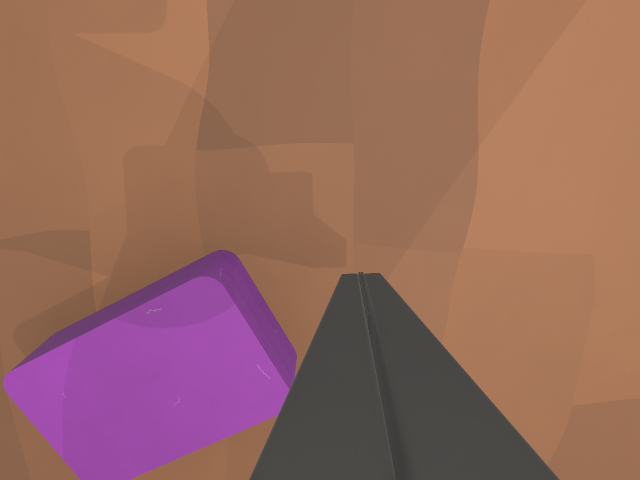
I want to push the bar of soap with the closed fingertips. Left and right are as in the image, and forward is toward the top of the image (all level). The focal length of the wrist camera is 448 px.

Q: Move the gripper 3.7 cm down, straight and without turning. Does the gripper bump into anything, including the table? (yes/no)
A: yes

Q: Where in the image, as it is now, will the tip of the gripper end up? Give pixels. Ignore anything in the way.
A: [354, 251]

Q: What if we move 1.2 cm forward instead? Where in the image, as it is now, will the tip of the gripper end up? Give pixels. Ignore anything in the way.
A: [360, 255]

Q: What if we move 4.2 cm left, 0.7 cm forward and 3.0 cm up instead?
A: [216, 306]

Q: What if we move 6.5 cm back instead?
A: [356, 442]
